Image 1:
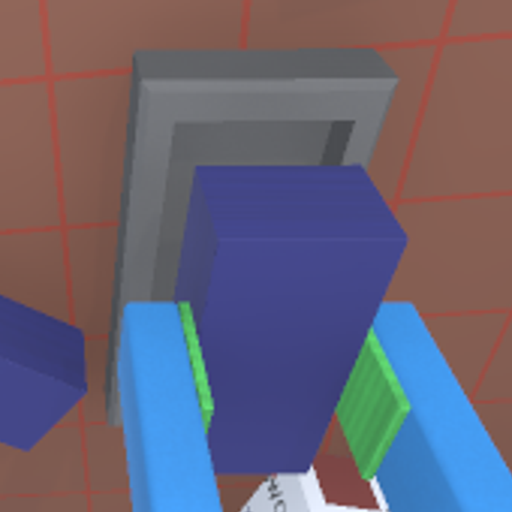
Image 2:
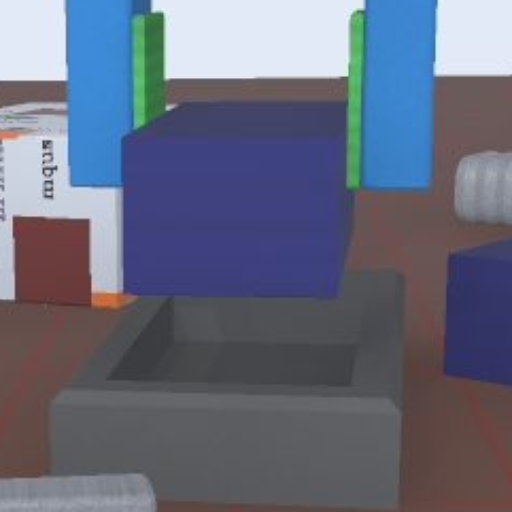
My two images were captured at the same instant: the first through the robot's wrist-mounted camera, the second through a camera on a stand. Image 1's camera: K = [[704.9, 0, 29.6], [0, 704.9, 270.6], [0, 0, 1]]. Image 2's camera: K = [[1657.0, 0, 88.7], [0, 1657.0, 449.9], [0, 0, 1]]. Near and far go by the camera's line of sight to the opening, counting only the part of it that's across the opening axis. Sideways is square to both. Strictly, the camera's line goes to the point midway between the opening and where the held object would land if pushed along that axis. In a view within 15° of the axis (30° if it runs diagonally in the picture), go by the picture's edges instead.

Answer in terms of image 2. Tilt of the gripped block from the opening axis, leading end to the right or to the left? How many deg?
0°
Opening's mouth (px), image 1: (232, 260)
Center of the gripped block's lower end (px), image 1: (244, 296)
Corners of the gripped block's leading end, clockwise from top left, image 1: (195, 165), (361, 164), (281, 394), (157, 394)
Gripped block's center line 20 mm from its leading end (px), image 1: (270, 375)
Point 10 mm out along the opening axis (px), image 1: (243, 293)
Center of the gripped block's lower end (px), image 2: (250, 258)
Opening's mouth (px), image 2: (249, 332)
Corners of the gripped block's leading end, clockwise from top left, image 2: (183, 227), (353, 229), (337, 298), (123, 294)
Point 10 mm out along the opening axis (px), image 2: (250, 264)
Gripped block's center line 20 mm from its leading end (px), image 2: (251, 118)
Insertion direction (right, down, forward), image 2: [0.02, 0.96, 0.27]
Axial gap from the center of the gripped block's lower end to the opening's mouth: 10.9 mm
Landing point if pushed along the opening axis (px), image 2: (249, 332)
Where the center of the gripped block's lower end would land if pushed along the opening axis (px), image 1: (232, 260)
